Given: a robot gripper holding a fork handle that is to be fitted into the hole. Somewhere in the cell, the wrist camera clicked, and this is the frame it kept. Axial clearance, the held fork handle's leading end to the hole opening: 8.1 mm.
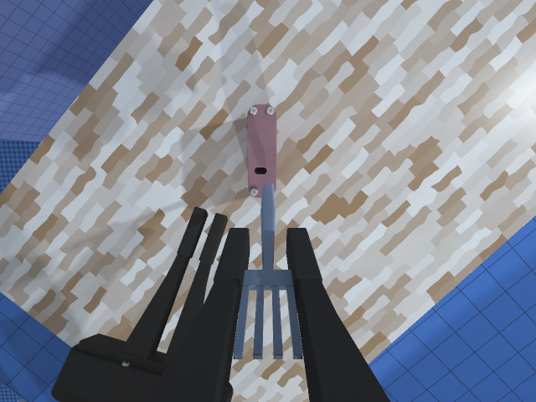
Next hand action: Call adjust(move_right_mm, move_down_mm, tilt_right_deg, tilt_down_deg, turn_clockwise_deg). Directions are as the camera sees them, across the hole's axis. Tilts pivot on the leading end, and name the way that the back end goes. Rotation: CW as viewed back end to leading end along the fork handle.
adjust(-6.6, -11.3, 0, -12, 0)
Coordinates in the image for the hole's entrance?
(260, 170)
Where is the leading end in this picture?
(267, 184)
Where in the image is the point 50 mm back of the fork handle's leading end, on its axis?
(267, 205)
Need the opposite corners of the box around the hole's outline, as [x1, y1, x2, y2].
[254, 167, 266, 174]
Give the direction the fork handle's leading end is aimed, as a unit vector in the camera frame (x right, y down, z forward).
[0.00, -0.34, 0.94]
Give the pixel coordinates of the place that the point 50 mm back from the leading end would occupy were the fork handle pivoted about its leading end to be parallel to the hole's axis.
(267, 190)
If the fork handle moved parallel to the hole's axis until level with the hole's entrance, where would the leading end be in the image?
(268, 183)
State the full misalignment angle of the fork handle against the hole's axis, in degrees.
12 deg
